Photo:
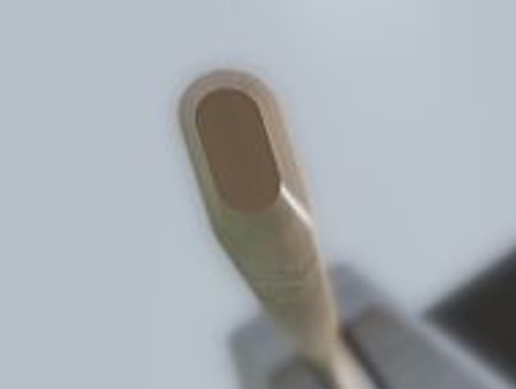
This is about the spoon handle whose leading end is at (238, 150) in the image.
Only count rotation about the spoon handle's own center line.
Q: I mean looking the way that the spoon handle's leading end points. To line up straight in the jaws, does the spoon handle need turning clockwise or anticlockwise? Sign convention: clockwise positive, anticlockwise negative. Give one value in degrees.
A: +19
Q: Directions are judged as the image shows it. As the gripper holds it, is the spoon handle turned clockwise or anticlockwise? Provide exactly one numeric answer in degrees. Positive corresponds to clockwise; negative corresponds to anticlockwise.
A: +19
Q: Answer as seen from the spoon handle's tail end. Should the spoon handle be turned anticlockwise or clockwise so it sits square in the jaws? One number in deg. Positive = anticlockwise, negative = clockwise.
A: -19
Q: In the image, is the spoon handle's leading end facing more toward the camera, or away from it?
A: Toward
